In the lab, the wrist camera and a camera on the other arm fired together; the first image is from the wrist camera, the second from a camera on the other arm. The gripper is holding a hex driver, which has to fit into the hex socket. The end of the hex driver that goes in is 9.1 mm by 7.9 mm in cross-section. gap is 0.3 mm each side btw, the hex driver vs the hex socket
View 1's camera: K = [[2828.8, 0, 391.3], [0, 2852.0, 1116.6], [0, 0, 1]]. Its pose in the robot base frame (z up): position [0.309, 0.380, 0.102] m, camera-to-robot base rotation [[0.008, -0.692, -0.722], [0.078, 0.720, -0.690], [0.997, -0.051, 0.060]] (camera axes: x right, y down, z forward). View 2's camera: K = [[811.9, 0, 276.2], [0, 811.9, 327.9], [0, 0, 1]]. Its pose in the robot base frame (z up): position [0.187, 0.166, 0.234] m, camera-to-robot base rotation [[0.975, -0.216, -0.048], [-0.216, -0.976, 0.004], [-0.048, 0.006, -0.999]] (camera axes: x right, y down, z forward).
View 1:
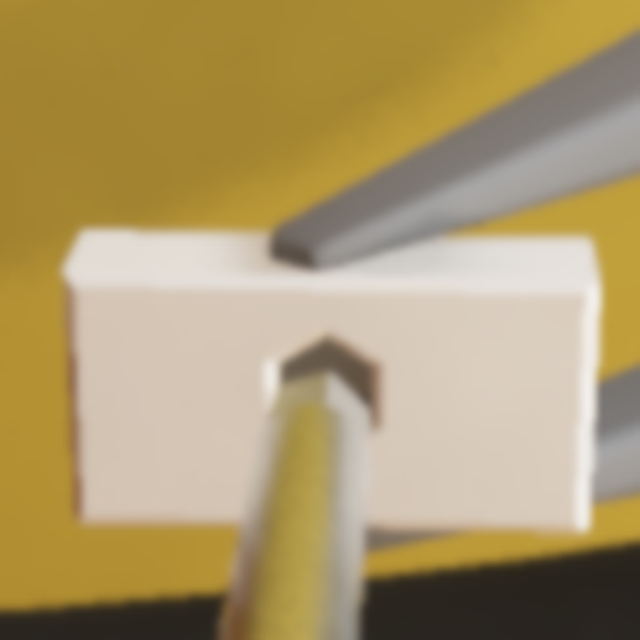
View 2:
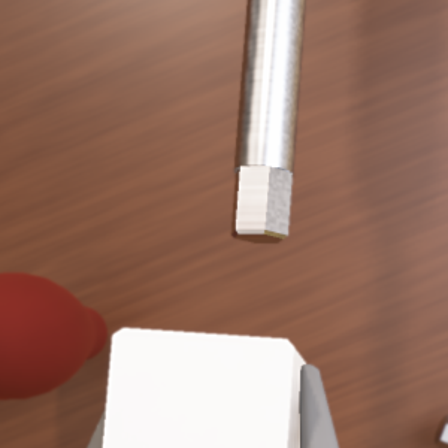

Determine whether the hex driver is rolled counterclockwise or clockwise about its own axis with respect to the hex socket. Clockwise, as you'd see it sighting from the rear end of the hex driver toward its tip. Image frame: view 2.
clockwise
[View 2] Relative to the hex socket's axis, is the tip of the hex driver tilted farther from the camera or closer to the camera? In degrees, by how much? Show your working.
Tip at [258, 238]
30 mm back along its center line: [273, 45]
If it were straight, that would be at [273, 45]
The difference has a component of 0.0 px closer to the camera
At about 2.78 px/mm, that's 0.0 / 2.78 = 0.0 mm
Its rear end leans asin(0.0 / 30) = 0° that way
So: 0°
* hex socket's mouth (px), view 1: [324, 395]
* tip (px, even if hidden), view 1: [316, 424]
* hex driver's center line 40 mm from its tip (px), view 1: [295, 590]
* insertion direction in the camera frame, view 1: [0.01, -0.50, 0.87]
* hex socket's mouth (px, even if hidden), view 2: [235, 346]
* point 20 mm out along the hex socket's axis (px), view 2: [245, 214]
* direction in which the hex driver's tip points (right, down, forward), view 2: [-0.07, 0.99, -0.08]
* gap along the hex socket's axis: 16.4 mm
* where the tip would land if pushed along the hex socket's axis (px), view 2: [250, 347]
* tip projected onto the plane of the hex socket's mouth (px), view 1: [323, 369]
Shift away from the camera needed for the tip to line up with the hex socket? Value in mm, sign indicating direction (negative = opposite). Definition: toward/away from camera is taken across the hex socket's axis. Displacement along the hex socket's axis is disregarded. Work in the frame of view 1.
2.2
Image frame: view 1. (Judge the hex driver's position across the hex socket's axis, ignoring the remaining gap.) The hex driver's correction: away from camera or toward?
Away from the camera.
